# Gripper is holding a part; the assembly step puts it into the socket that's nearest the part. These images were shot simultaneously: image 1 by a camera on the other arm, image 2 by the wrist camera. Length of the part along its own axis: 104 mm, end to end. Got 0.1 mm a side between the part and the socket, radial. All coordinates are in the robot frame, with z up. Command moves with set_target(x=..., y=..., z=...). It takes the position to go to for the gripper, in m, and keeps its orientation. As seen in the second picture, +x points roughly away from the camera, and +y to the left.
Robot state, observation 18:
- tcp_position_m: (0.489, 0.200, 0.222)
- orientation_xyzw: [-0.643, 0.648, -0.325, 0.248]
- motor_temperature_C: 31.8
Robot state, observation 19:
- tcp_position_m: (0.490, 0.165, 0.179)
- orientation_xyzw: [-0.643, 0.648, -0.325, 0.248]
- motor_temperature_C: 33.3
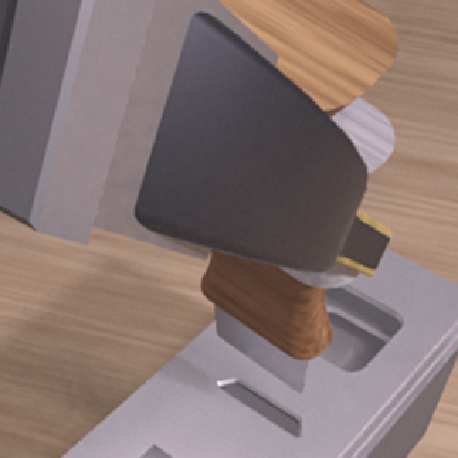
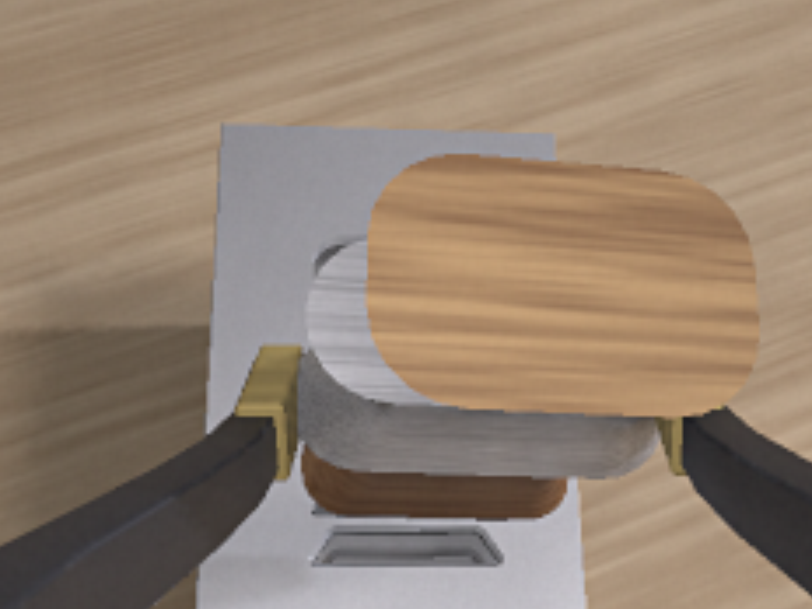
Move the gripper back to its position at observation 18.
set_target(x=0.489, y=0.200, z=0.222)
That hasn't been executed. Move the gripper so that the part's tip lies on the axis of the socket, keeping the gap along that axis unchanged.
set_target(x=0.490, y=0.165, z=0.179)
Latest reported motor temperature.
33.3 C
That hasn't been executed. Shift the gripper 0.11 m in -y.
set_target(x=0.490, y=0.055, z=0.179)
